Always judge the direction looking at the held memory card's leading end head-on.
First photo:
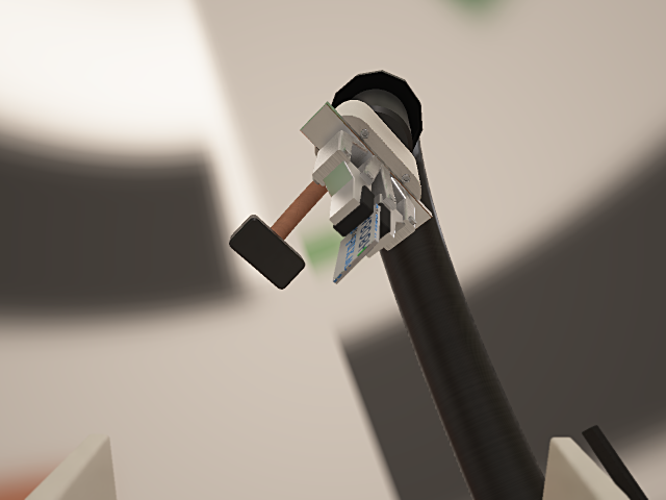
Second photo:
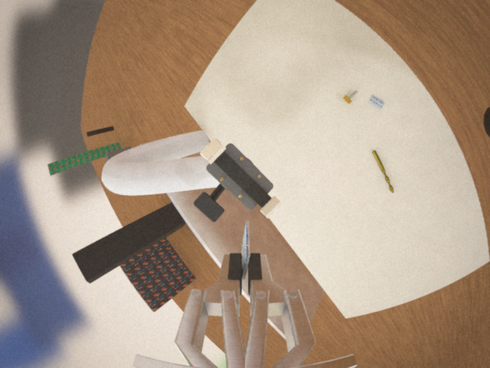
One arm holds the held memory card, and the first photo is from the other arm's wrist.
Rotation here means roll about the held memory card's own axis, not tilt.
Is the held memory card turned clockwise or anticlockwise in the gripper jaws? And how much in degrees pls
7.2° anticlockwise
